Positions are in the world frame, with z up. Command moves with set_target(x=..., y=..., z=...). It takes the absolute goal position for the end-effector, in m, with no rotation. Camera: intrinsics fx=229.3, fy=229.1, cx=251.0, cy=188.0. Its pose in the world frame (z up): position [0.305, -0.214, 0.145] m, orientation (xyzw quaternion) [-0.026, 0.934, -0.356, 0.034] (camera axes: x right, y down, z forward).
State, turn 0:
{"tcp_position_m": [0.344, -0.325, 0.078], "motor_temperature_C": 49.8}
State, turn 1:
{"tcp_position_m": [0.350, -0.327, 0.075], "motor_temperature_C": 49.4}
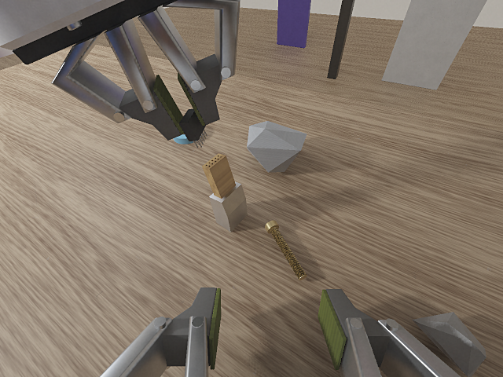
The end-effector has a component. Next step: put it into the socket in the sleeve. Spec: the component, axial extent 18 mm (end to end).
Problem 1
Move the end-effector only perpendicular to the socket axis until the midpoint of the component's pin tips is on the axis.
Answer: set_target(x=0.345, y=-0.320, z=0.077)
